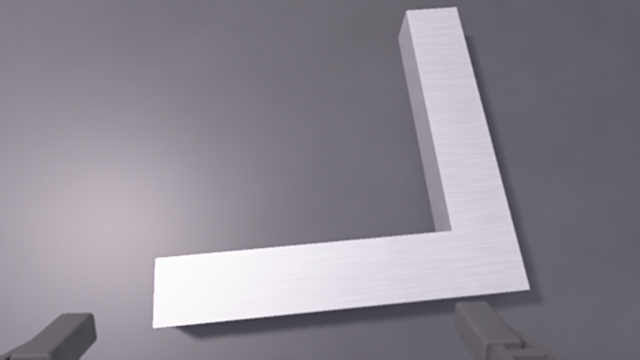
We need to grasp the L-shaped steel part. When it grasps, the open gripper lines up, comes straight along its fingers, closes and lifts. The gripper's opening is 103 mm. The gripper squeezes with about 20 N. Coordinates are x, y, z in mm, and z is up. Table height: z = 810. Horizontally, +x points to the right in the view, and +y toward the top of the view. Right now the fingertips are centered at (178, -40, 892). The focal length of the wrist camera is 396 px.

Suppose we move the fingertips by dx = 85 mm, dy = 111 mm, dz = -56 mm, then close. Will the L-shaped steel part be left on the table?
Yes
